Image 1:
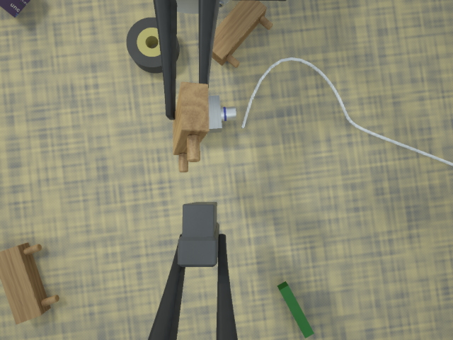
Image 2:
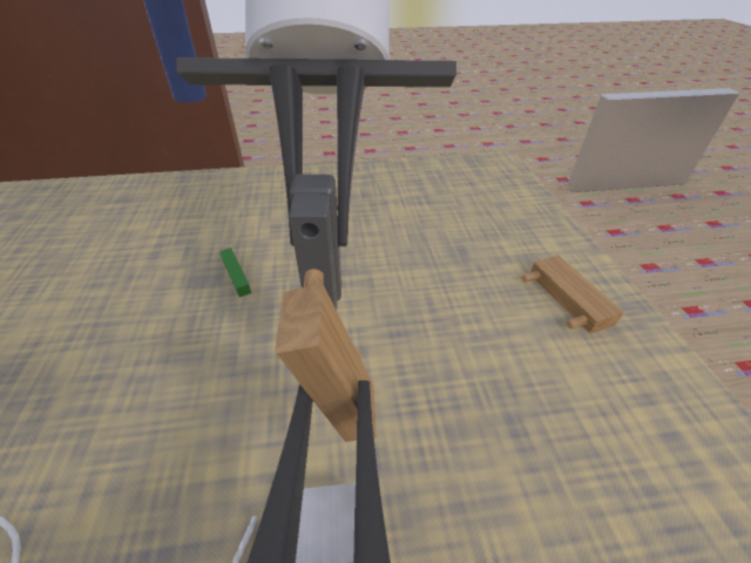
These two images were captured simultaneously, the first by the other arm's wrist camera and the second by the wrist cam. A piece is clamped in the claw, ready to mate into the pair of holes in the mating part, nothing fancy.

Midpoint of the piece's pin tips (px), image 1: (187, 167)
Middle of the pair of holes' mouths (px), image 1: (203, 202)
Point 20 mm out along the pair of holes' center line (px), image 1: (204, 164)
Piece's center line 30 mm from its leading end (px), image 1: (186, 112)
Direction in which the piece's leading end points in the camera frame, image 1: [0.03, 1.00, -0.09]
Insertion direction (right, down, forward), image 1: [-0.01, 1.00, -0.09]
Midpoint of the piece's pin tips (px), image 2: (336, 317)
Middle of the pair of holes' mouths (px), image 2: (315, 276)
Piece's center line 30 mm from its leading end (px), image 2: (334, 394)
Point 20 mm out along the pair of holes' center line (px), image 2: (310, 317)
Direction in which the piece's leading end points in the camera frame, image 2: [-0.05, -0.73, 0.68]
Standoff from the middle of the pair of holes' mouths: 18.3 mm
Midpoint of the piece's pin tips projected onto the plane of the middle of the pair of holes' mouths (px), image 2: (338, 280)
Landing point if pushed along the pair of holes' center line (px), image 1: (187, 202)

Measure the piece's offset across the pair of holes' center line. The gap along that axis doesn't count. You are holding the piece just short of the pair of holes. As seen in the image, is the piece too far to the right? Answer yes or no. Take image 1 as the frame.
No

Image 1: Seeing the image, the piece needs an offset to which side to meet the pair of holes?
The right

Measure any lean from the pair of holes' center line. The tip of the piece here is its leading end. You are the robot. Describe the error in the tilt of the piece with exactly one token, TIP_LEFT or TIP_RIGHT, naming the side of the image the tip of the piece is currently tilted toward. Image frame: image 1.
TIP_RIGHT

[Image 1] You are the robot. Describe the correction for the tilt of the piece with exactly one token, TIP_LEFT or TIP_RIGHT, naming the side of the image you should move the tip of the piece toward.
TIP_LEFT

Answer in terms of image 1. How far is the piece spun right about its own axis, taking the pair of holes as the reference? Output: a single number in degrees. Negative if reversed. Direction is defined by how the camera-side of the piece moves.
15

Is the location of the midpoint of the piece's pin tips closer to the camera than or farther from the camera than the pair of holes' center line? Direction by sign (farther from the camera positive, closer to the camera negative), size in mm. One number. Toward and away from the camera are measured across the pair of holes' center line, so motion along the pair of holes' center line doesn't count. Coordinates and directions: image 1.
2.7

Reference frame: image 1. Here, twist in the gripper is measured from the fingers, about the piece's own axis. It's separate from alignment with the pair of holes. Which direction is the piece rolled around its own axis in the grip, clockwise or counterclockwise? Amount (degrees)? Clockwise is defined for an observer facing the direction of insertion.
Counterclockwise, 15°

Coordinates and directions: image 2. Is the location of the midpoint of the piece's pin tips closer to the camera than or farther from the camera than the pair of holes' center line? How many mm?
Farther, 0.5 mm
